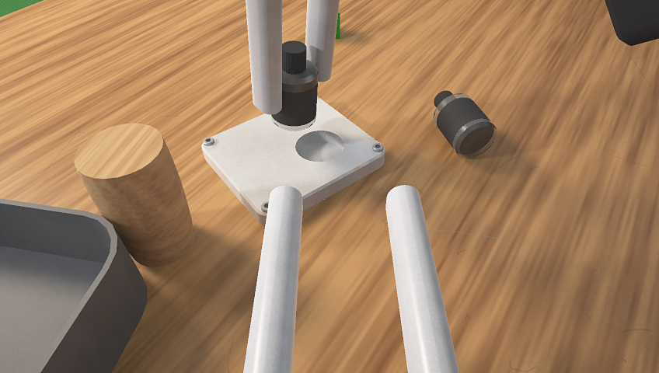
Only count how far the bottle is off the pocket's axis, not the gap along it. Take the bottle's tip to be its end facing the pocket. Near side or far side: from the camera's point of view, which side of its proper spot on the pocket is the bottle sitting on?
Far side
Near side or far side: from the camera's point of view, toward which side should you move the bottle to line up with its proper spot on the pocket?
Near side
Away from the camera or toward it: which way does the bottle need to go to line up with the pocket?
toward
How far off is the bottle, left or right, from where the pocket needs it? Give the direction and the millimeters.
14.0 mm left
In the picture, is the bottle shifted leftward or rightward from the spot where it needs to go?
It's shifted leftward.
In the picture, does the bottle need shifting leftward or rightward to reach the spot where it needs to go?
It needs shifting rightward.
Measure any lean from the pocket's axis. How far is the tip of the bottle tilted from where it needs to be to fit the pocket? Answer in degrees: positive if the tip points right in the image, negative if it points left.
-5°
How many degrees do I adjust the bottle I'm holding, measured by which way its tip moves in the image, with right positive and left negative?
5°
